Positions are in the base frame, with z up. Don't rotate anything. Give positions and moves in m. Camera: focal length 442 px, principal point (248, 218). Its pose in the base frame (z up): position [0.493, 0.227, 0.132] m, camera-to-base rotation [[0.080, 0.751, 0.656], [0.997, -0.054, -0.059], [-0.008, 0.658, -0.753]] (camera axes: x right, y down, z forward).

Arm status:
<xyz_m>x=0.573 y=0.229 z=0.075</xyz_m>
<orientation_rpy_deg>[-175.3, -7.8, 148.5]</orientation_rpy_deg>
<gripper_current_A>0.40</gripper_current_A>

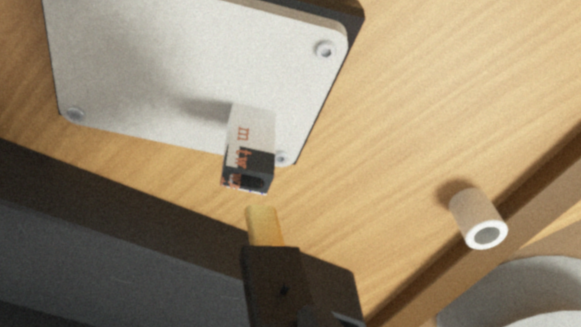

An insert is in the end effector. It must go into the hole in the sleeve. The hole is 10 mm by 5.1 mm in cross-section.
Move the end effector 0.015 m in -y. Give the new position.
x=0.573 y=0.214 z=0.075
